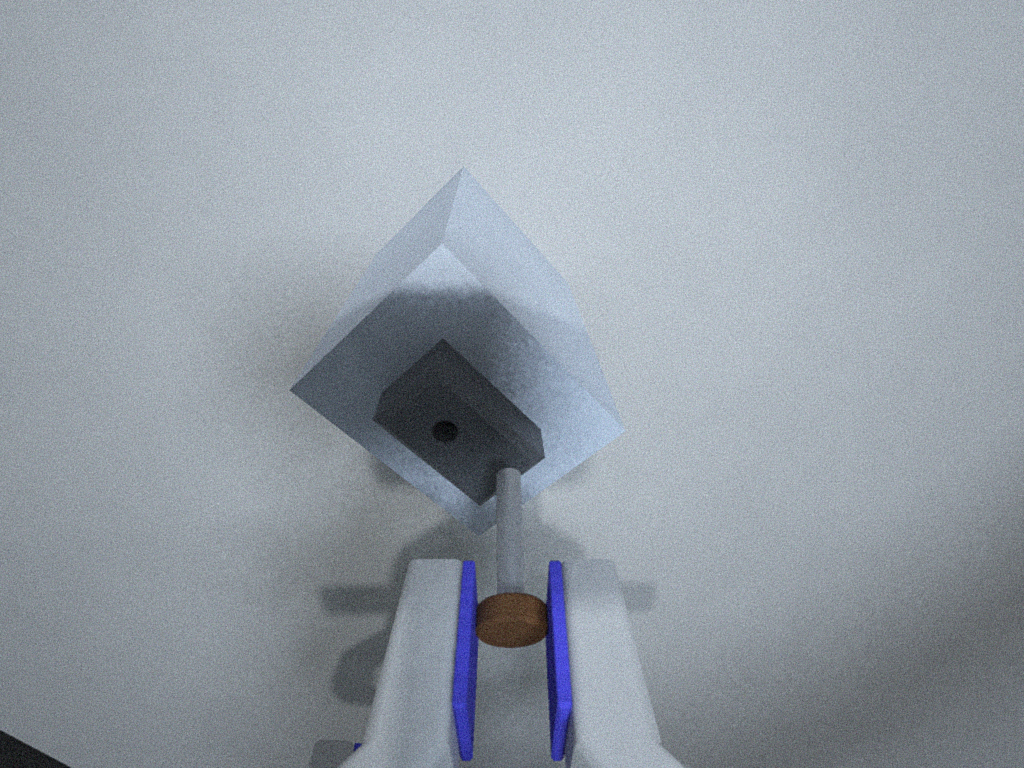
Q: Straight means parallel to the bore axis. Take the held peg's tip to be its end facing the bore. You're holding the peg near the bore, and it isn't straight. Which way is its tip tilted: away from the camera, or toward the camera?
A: toward
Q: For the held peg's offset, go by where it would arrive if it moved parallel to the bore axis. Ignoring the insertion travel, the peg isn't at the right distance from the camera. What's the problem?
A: It's too far from the camera.
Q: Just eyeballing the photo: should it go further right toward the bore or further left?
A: It should go further left.
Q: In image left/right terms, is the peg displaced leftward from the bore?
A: No
